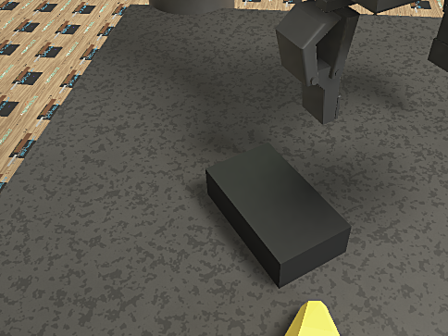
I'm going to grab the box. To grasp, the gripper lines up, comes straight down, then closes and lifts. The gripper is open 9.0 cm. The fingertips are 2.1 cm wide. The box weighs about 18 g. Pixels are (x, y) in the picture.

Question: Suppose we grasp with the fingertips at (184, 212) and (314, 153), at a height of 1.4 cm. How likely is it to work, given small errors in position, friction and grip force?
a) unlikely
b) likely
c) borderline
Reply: b
